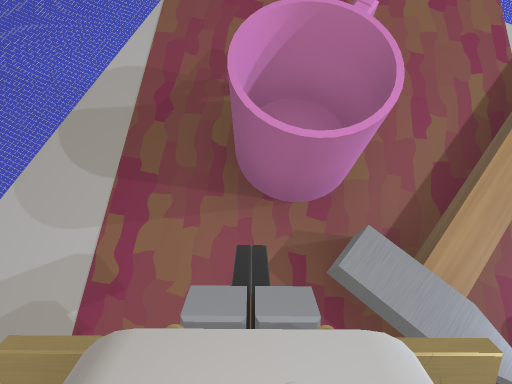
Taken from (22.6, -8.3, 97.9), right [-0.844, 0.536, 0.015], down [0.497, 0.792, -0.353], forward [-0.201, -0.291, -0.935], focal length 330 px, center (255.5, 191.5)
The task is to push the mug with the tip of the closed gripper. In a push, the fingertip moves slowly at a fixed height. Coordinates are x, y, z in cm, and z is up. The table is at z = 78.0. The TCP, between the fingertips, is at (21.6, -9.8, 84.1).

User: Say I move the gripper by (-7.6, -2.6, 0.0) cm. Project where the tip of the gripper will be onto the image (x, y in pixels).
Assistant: (356, 136)

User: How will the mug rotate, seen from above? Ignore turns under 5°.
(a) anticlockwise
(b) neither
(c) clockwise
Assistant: a

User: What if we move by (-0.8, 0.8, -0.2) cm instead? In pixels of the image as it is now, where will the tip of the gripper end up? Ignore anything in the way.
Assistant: (278, 275)

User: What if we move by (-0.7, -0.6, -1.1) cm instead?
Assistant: (256, 251)

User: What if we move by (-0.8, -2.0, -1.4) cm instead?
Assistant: (243, 226)

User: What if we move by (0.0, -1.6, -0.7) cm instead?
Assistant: (232, 240)
